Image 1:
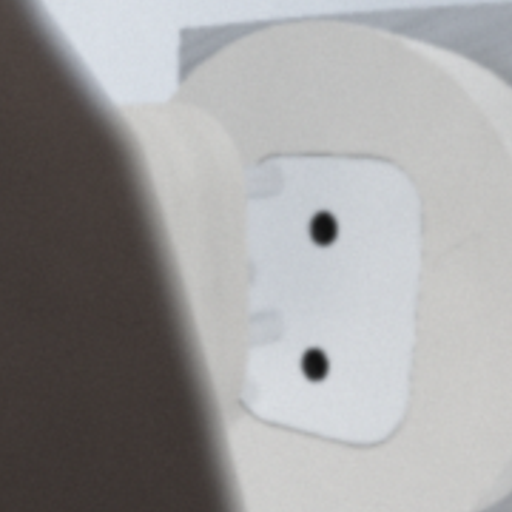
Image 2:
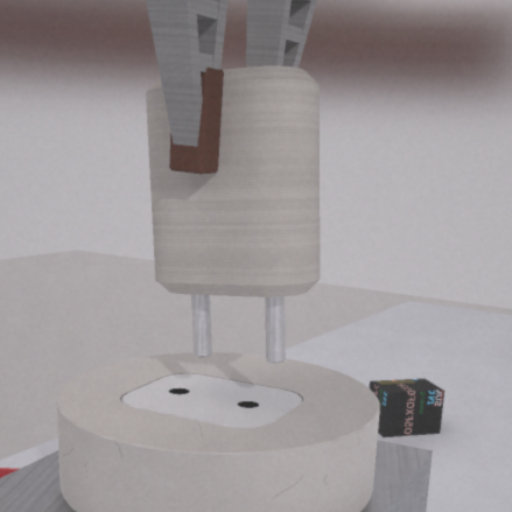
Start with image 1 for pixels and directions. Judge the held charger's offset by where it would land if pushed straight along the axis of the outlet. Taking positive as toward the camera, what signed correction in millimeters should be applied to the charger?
-1 mm
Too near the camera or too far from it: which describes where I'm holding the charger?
Too near the camera.
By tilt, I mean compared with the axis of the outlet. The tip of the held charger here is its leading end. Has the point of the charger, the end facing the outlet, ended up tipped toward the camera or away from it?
Toward the camera
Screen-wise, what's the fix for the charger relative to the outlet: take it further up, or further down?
Take it further down on the screen.
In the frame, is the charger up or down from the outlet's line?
It's up from the line in the frame.
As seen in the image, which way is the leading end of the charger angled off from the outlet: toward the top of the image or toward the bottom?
top
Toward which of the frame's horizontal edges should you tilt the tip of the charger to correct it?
Toward the bottom edge
